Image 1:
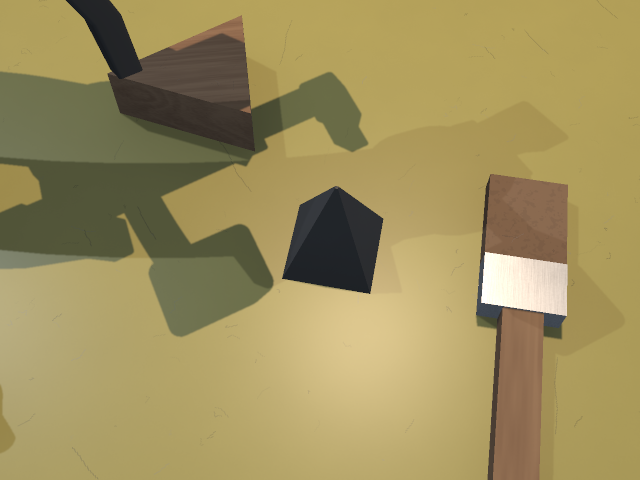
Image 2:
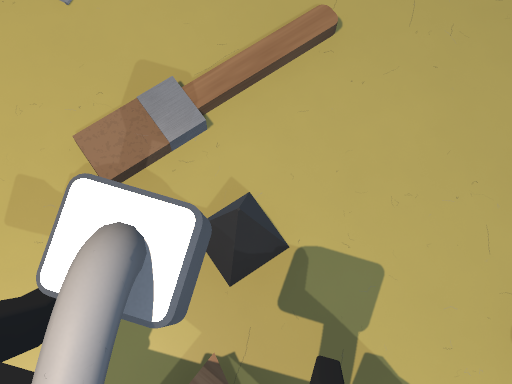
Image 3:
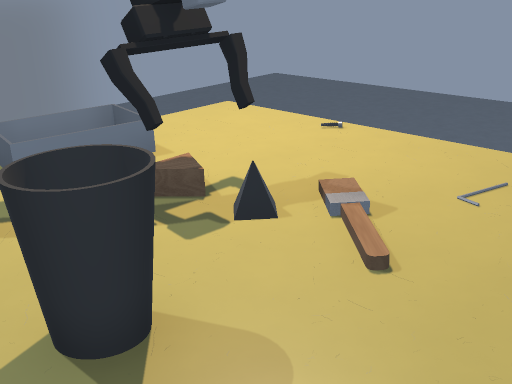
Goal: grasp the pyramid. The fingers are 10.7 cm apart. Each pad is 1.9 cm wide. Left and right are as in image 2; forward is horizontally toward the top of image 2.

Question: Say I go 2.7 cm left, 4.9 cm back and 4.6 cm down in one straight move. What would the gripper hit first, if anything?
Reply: Nothing
